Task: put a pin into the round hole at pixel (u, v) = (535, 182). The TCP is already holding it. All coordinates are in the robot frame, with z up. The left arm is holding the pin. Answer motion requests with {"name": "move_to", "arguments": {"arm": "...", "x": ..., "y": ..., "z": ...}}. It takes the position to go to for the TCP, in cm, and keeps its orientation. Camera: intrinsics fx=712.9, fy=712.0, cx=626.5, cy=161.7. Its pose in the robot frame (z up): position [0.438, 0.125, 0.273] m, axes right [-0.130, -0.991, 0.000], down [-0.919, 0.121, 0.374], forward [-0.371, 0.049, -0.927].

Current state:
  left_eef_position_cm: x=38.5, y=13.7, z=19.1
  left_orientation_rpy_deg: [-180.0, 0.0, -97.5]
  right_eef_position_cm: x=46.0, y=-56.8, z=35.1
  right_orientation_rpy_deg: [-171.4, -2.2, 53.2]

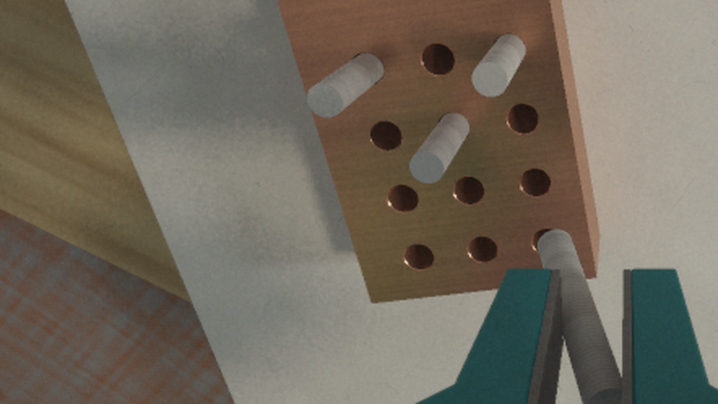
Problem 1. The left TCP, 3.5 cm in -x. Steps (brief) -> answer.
Now at x=38.5, y=13.7, z=19.1
Move by x=-3.5, y=0.0, z=0.0
x: 38.5 - 3.5 = 35.0
y: 13.7 + 0.0 = 13.7
z: 19.1 + 0.0 = 19.1
=> {"name": "move_to", "arguments": {"arm": "left", "x": 35.0, "y": 13.7, "z": 19.1}}
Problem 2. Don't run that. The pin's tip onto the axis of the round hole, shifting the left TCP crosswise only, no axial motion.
{"name": "move_to", "arguments": {"arm": "left", "x": 38.5, "y": 14.3, "z": 19.1}}
